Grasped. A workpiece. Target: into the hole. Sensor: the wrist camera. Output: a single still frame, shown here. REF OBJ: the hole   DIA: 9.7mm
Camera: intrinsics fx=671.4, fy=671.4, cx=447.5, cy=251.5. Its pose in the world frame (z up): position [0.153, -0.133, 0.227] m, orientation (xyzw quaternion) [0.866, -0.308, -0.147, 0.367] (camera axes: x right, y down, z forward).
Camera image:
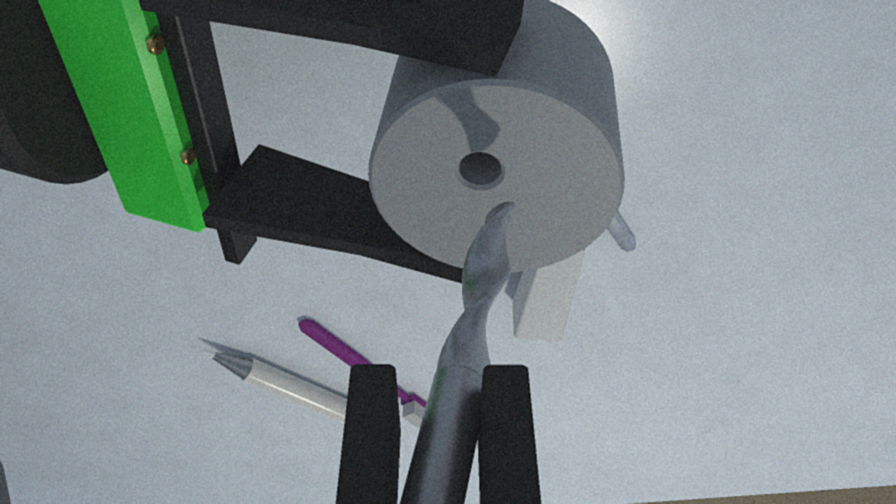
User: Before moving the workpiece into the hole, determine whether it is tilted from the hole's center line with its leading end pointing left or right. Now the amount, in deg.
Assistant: 6 degrees right
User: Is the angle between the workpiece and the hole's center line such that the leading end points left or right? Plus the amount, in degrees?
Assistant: 6 degrees right
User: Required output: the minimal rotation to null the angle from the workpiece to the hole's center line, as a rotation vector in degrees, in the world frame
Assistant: [4, 5, 0]
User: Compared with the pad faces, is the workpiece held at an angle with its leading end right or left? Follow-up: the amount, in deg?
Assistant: 12 degrees right
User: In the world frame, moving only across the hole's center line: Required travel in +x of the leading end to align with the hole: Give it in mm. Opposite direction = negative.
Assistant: -4.1
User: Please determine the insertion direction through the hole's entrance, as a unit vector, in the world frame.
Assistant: [0.07, -0.04, -1.00]
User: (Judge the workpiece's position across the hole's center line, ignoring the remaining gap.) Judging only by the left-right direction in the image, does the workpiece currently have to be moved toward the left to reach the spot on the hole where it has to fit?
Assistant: Yes
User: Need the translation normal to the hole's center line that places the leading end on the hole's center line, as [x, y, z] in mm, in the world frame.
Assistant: [-4.1, 3.4, -0.4]
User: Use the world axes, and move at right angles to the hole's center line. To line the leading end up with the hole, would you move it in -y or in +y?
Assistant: +y
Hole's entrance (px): (479,171)
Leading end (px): (500,213)
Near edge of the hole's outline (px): (481,154)
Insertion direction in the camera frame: [0.10, -0.73, 0.67]
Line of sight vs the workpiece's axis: 44 degrees
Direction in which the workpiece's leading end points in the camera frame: [0.21, -0.72, 0.66]
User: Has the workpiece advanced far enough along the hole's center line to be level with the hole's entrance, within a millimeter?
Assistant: No
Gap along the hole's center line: 13.2 mm
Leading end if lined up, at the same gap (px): (475,211)
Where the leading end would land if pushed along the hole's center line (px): (503,173)
